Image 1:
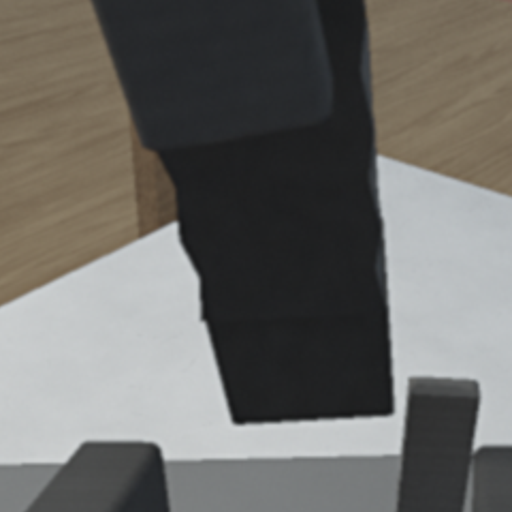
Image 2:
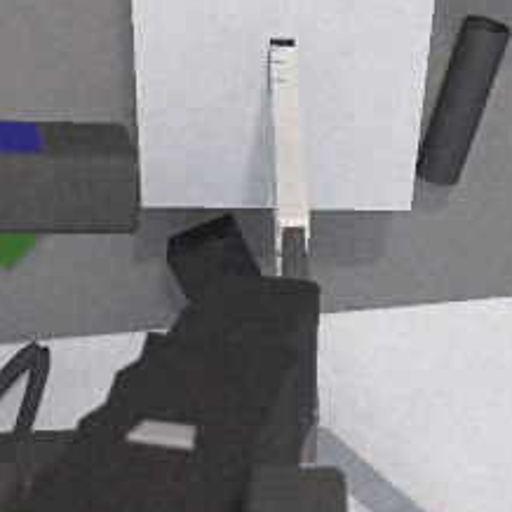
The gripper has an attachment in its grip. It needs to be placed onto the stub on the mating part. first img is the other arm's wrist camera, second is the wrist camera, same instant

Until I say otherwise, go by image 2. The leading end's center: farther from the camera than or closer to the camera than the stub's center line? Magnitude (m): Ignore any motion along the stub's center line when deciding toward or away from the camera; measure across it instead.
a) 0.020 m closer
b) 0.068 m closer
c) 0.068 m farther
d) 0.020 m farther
a
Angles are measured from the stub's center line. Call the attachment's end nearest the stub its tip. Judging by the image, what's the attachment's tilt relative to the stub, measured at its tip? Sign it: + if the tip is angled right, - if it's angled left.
14°
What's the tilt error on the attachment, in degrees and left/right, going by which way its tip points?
14° right
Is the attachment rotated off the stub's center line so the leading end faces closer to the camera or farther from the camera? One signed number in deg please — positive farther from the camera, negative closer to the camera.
8
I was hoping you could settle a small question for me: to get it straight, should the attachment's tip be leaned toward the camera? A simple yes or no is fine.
Yes
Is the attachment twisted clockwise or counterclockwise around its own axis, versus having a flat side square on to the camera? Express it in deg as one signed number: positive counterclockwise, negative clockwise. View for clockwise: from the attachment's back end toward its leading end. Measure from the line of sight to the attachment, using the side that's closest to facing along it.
26
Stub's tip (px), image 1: (445, 381)
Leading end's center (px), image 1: (313, 379)
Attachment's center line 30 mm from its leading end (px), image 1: (285, 201)
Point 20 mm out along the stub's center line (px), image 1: (461, 256)
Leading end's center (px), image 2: (263, 348)
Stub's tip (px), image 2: (304, 441)
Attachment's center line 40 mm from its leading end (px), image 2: (183, 491)
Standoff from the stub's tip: 0.003 m
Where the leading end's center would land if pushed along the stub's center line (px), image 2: (263, 336)
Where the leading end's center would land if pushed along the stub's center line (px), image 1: (313, 399)
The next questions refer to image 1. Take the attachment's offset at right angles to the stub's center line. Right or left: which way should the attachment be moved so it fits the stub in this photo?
right
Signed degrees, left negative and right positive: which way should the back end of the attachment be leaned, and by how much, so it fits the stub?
+6°
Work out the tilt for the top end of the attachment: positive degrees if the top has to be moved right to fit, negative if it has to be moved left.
+6°
